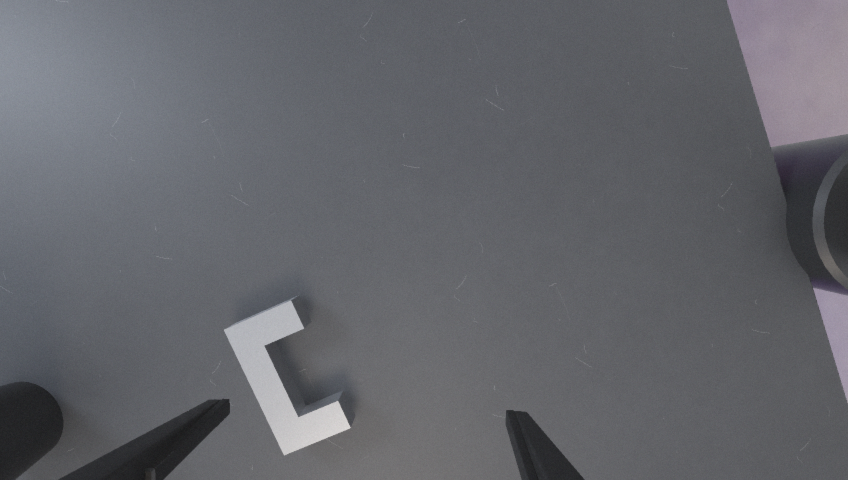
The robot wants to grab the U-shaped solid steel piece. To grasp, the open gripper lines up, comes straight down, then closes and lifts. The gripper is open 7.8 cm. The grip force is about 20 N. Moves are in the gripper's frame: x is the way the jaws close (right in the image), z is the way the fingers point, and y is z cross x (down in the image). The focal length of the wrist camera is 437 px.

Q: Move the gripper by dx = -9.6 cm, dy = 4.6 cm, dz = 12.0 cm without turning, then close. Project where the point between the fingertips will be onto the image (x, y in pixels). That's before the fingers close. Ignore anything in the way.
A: [233, 381]

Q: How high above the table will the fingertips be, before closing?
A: 0.6 cm

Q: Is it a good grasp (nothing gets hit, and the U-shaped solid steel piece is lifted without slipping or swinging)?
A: Yes
